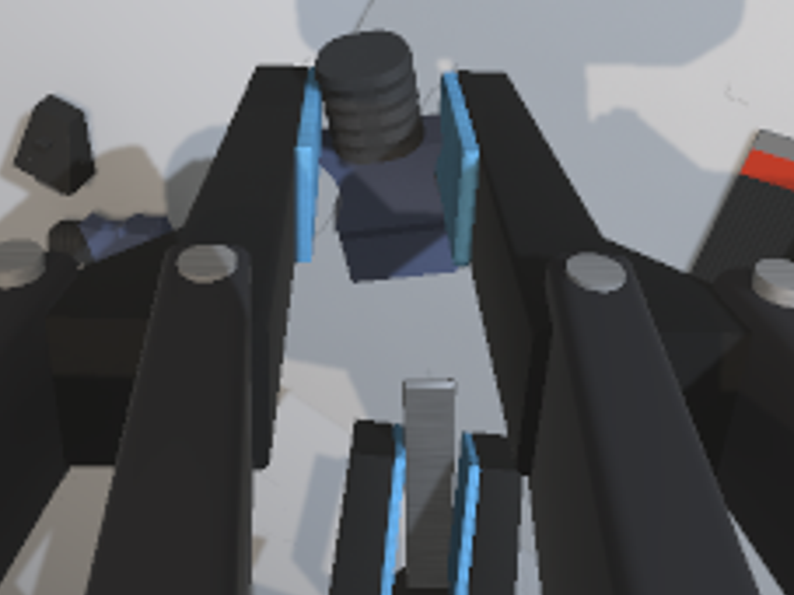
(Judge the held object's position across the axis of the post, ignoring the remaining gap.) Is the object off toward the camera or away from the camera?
away from the camera

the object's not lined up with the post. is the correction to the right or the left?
to the right

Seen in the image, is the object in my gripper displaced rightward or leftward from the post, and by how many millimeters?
Leftward, 4 mm

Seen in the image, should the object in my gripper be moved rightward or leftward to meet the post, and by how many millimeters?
Rightward, 4 mm

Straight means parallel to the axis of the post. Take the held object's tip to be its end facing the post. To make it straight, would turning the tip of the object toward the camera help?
Yes

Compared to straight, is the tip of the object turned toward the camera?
No

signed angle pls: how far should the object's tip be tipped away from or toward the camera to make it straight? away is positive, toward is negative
-10.3°

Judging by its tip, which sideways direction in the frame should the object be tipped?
Left

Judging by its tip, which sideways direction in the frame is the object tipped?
Right
